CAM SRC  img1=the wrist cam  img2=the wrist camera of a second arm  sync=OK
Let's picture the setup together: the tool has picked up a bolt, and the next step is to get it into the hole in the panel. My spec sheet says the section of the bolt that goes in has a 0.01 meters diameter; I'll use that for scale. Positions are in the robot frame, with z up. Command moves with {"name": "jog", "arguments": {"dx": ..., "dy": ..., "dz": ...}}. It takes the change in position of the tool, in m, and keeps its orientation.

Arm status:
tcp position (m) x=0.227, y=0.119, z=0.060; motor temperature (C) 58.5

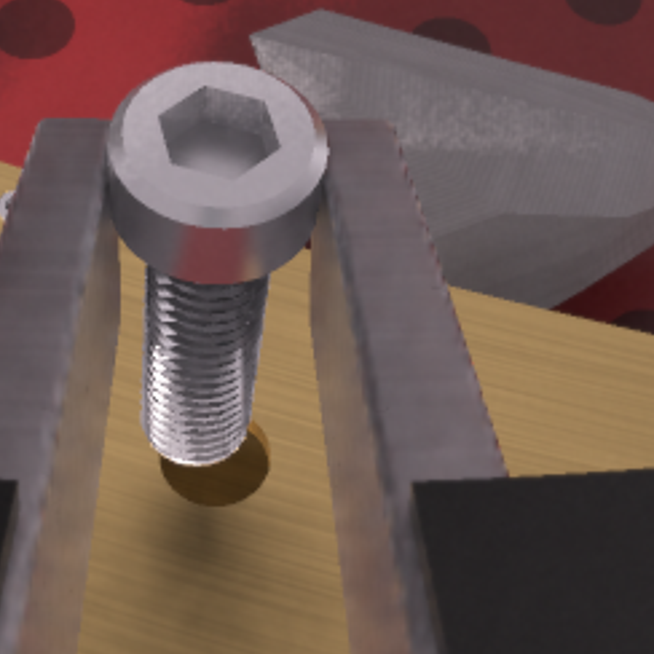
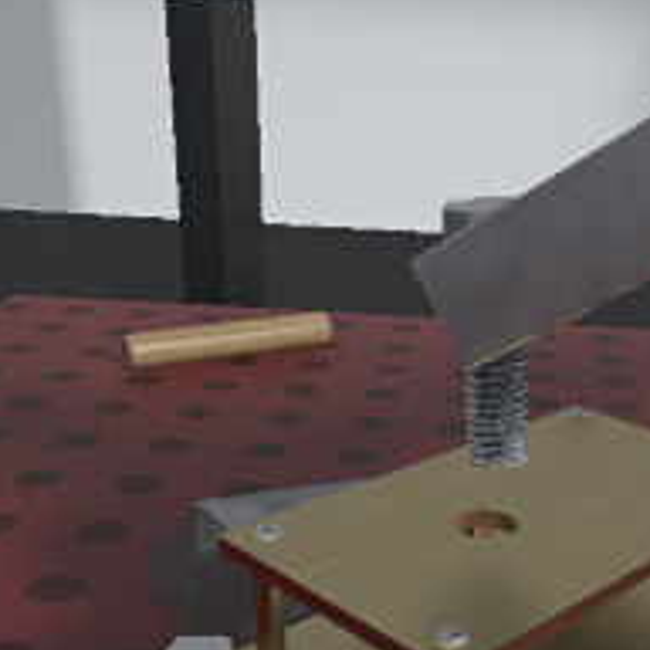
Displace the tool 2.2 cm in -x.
{"name": "jog", "arguments": {"dx": -0.022, "dy": 0.000, "dz": 0.000}}
